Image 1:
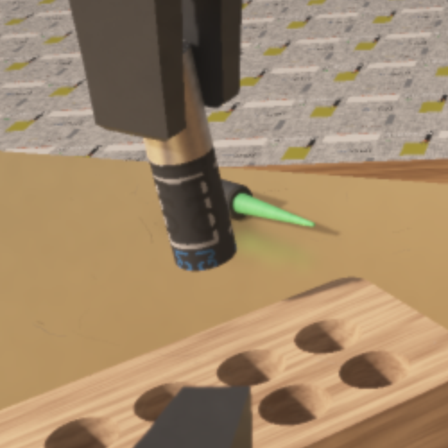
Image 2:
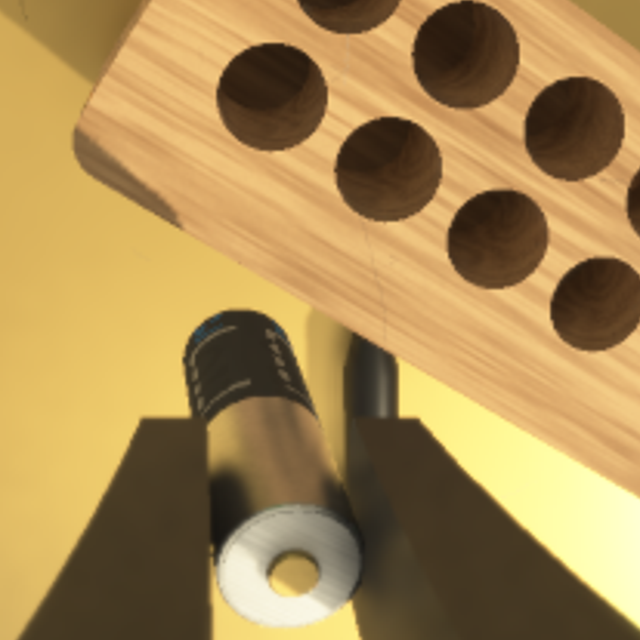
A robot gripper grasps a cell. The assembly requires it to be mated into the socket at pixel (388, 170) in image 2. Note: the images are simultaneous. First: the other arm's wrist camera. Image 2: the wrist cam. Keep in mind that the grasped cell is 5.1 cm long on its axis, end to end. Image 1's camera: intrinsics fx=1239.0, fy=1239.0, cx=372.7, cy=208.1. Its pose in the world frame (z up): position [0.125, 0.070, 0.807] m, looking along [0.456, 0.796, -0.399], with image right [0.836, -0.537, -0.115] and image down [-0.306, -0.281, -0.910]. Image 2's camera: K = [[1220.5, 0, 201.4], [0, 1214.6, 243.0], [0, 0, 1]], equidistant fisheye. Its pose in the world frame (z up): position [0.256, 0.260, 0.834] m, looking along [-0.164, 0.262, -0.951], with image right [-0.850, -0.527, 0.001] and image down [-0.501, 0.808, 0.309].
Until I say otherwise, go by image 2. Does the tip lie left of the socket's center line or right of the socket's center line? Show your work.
Tip at [237, 358], socket at [388, 170]
Gap along the axis ≈ 13.8 mm
Pushed straight in, it lands at [234, 319]
Its miss has a component of 188.9 px left
Scale that way ≈ 7.25 px/mm
Offset = 188.9 / 7.25 = 26.1 mm
Answer: Left
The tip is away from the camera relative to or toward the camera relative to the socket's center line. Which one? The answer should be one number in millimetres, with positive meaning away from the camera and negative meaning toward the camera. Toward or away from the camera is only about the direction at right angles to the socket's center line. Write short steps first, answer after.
Image 2: tip at [237, 358], socket at [388, 170]
Image 1: tip at [206, 256], socket at [251, 367]
Let g be the gap along the axis, d the offset away from image 2's camera, and s the offset to the right in image 2
s ≈ -26.1 mm
In image 2 it looks 11.2 mm out along the axis: 0.29 g + 0.92 d + 0.26 s = 11.2
In image 1 it looks 26.7 mm out along the axis: 0.87 g + 0.17 d - 0.47 s = 26.7
Solving: g = 13.6 mm, d = 15.3 mm
Answer: 15.3
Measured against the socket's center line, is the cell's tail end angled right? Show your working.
Tip at [237, 358]
50 mm back along its center line: [292, 569]
If it were straight, that would be at [252, 570]
The difference has a component of 38.0 px right
At about 10.72 px/mm, that's 38.0 / 10.72 = 3.5 mm
Its tail end leans asin(3.5 / 50) = 4° that way, so its tip points left
Answer: Yes
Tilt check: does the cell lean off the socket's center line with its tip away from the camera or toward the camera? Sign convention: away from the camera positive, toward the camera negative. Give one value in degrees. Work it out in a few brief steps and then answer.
If it were straight, the cell would be seen about 23° from end-on
It's seen about 24° from end-on
Its tail end leans 24 - 23 = 1° away from the camera, so its tip points toward the camera
Answer: -1
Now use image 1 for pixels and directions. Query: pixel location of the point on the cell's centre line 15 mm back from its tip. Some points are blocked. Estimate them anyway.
[192, 197]
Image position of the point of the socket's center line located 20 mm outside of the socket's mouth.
[236, 283]
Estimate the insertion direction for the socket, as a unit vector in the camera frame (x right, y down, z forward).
[0.12, 0.91, 0.40]
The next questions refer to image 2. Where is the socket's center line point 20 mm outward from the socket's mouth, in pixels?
[413, 211]
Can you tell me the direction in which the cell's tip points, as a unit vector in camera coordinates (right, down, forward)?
[-0.08, -0.31, 0.95]
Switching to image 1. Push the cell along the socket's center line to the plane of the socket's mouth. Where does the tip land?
[216, 309]
